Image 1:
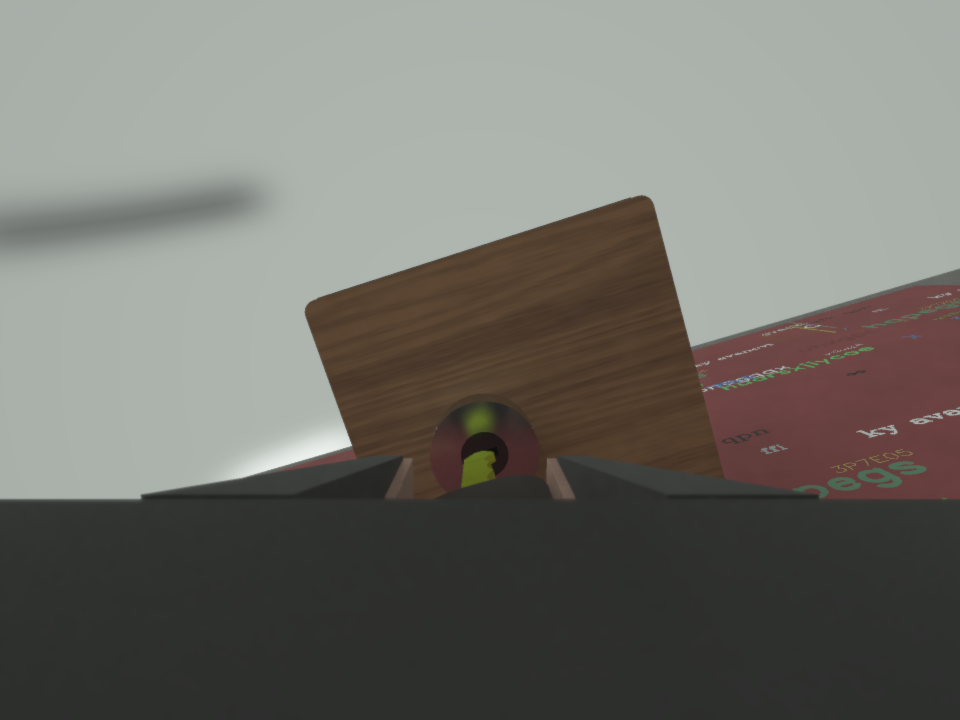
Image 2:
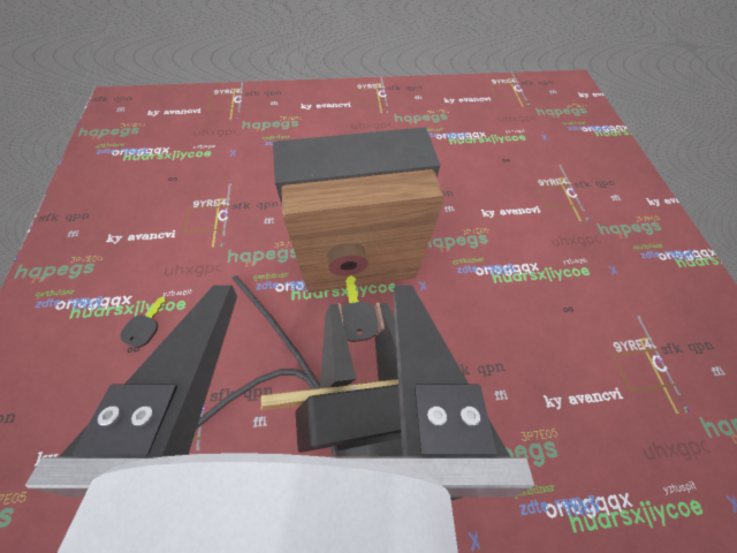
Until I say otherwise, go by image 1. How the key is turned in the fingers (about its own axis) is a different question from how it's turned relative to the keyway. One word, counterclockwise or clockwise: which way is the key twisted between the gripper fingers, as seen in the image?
counterclockwise
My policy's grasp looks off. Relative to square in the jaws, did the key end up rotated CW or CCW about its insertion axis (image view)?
CCW
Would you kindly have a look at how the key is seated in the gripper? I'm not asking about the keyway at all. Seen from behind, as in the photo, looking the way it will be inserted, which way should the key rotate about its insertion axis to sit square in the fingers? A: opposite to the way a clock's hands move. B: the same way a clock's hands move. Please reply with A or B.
B
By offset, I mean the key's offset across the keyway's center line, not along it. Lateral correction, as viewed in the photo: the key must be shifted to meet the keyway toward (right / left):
Right
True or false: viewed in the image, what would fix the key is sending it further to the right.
True
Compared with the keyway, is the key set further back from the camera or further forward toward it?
Further forward
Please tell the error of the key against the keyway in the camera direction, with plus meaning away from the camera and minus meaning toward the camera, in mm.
-4 mm
